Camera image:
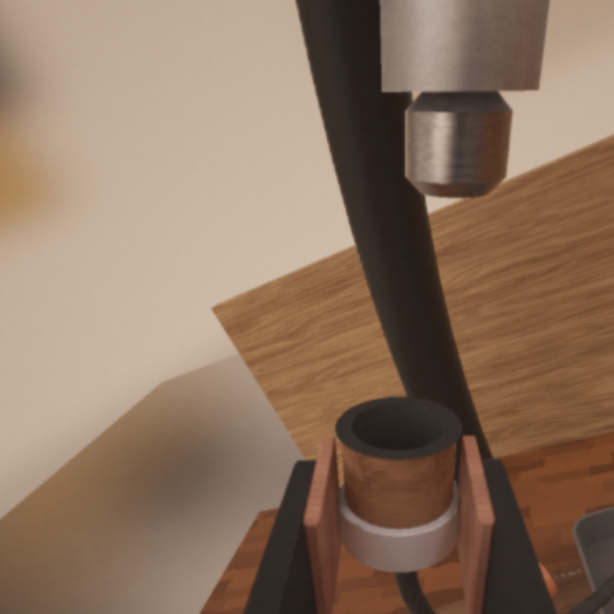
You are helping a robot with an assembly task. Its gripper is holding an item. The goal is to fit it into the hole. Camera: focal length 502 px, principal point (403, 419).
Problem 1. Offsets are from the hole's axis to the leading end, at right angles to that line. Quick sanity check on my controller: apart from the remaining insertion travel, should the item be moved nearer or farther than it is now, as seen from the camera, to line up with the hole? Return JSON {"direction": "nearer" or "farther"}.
{"direction": "nearer"}

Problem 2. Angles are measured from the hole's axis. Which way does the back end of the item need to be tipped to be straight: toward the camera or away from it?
The back end needs to be tipped away from the camera.

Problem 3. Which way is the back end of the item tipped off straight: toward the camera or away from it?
The back end is tipped toward the camera.

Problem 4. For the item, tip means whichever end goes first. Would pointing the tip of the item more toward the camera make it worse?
No

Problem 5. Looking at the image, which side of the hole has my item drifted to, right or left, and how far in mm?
Right, 8.8 mm

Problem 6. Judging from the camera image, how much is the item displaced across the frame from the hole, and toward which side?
8.8 mm toward the right
